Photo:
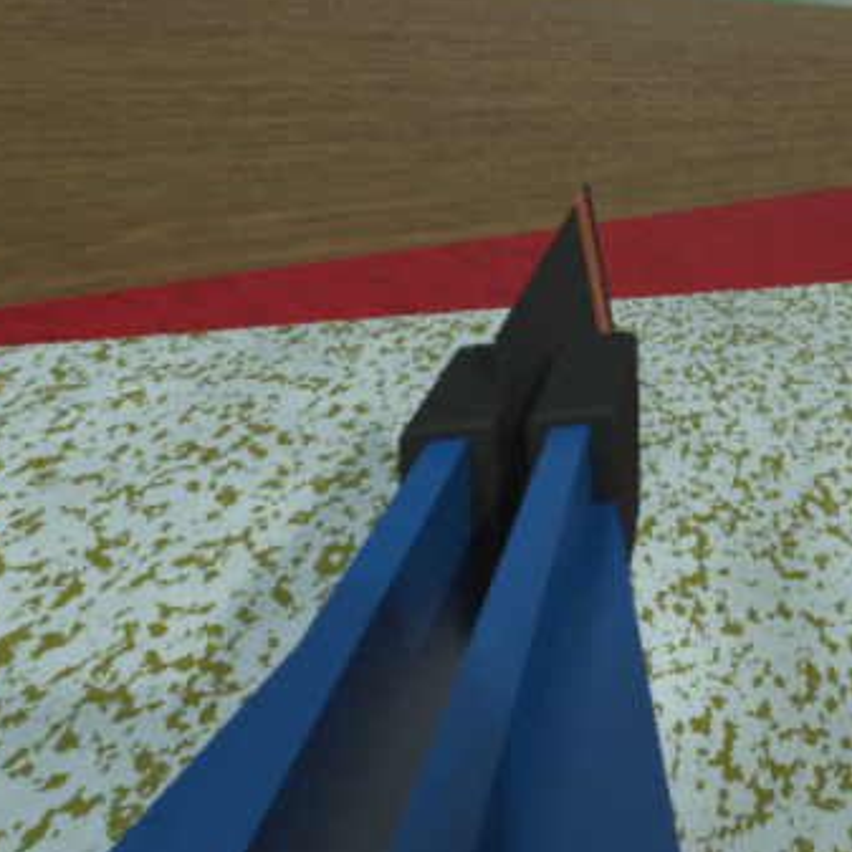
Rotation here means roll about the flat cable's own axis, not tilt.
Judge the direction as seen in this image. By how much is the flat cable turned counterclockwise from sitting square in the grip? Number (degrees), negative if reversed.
9
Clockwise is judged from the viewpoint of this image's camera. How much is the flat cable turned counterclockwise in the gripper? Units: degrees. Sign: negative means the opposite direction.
9
